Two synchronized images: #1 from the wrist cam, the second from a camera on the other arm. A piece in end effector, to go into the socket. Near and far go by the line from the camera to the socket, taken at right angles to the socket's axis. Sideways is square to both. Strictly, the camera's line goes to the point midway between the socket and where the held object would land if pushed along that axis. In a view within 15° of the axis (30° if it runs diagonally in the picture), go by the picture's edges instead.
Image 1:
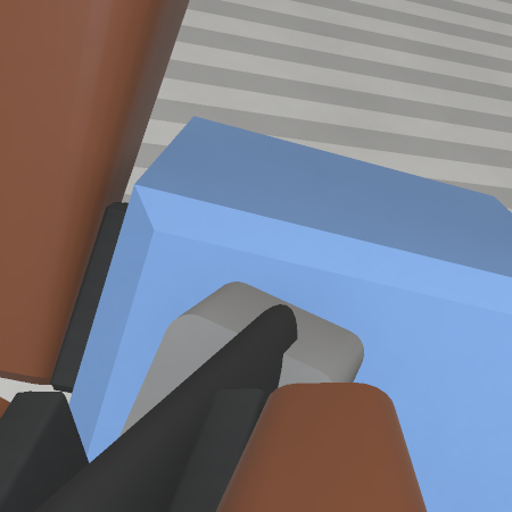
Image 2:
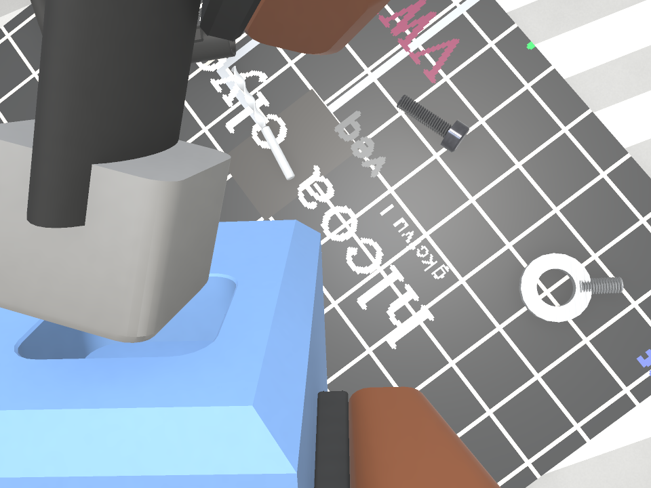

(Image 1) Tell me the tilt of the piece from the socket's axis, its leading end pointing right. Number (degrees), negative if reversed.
15
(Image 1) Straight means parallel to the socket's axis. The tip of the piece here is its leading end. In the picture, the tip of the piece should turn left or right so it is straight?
left
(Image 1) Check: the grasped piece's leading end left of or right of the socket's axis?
right
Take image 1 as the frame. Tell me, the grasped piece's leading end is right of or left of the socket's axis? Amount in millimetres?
right, 1.2 mm
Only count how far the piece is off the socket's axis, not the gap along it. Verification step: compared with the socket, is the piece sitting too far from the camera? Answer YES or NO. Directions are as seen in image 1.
NO
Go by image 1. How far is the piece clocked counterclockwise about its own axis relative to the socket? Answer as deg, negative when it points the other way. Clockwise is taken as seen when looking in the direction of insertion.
-7
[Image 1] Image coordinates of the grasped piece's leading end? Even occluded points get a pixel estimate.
(268, 376)
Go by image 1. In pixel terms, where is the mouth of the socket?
(246, 415)
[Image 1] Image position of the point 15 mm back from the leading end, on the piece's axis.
(182, 471)
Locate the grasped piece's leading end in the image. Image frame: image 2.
(98, 288)
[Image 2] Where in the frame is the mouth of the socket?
(137, 310)
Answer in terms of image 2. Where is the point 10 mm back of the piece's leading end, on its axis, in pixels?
(120, 119)
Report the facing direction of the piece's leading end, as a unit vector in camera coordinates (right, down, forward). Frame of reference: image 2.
[-0.23, 0.93, 0.29]
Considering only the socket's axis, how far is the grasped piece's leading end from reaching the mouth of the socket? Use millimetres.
3.5 mm
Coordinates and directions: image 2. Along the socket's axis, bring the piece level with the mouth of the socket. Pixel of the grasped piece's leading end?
(108, 341)
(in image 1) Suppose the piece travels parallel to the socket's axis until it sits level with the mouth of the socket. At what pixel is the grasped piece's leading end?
(269, 358)
